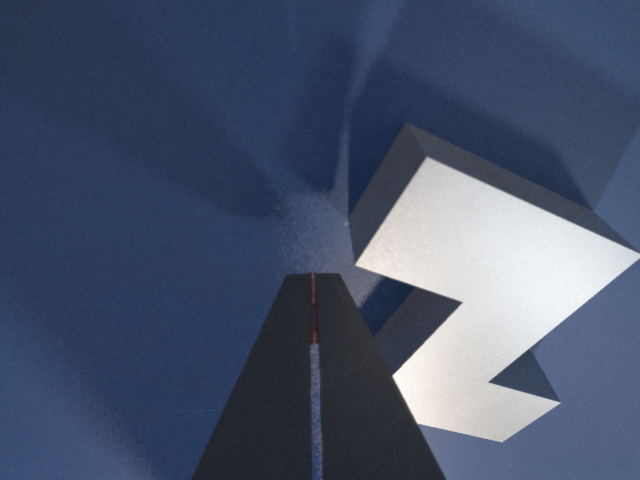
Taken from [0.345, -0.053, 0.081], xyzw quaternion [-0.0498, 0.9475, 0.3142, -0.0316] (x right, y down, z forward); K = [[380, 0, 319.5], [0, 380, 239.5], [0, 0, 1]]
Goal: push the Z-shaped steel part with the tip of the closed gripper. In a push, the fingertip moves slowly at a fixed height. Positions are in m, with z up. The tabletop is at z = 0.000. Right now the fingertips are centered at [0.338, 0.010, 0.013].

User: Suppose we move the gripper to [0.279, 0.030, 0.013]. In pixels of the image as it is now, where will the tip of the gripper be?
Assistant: [506, 343]

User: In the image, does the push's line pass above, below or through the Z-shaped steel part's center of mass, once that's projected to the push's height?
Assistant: Through it

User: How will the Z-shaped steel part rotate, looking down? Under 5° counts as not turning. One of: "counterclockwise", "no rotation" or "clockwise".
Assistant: no rotation
